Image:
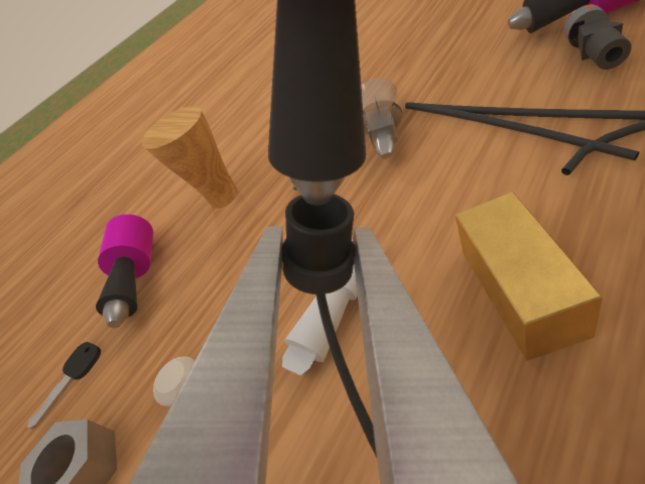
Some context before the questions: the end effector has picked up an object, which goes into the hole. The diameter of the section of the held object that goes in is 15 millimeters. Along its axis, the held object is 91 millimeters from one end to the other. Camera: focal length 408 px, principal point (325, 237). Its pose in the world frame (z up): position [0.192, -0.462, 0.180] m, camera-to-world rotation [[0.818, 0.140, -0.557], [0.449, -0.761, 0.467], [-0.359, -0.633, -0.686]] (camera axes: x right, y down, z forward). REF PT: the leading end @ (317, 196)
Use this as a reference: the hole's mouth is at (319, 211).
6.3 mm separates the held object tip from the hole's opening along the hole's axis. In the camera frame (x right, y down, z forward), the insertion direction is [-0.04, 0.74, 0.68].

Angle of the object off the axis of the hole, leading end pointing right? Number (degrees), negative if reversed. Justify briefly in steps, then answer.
Leading end at (317, 196)
30 mm back along its center line: (316, 90)
If it were straight, that would be at (320, 89)
The difference has a component of 3.5 px left
At about 4.46 px/mm, that's 3.5 / 4.46 = 0.8 mm
Its back end leans asin(0.8 / 30) = 2° that way, so its leading end points right
=> +2
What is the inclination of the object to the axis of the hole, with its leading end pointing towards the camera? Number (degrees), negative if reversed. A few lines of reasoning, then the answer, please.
Leading end at (317, 196)
30 mm back along its center line: (316, 90)
If it were straight, that would be at (320, 89)
The difference has a component of 1.2 px towards the camera
At about 1.83 px/mm, that's 1.2 / 1.83 = 0.7 mm
Its back end leans asin(0.7 / 30) = 1° that way, so its leading end points away from the camera
=> -1
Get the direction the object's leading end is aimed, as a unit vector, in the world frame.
[-0.29, -0.23, -0.93]
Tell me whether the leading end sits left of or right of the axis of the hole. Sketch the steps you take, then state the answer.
Leading end at (317, 196), hole at (319, 211)
Gap along the axis ≈ 6.3 mm
Pushed straight in, it lands at (316, 214)
Its miss has a component of 2.8 px left
Scale that way ≈ 3.49 px/mm
Offset = 2.8 / 3.49 = 0.8 mm
=> Left
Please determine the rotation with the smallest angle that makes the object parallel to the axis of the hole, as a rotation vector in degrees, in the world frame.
[-2, 1, 0]
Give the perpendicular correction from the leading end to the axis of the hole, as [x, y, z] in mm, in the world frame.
[-0.1, 1.7, -0.4]
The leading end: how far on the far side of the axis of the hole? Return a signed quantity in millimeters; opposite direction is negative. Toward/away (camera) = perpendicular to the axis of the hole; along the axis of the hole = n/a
-1.5
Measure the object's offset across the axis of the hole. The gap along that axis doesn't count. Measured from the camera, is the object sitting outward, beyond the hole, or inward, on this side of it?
Inward
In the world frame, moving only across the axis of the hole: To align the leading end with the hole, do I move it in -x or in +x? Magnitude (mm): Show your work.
Move right ≈ 0.8 mm, along [0.81, 0.43, -0.39]
Move away from the camera ≈ 1.5 mm, along [-0.50, 0.86, -0.08]
x: 0.8 × 0.81 + 1.5 × -0.5 = -0.1 mm
=> 0.1 mm -x
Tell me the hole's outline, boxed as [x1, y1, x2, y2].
[291, 194, 347, 229]
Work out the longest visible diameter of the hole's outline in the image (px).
57
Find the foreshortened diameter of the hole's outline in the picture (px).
35
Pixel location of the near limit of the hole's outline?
(319, 229)
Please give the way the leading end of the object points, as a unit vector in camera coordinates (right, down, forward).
[-0.01, 0.72, 0.69]
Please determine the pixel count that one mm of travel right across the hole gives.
3.5
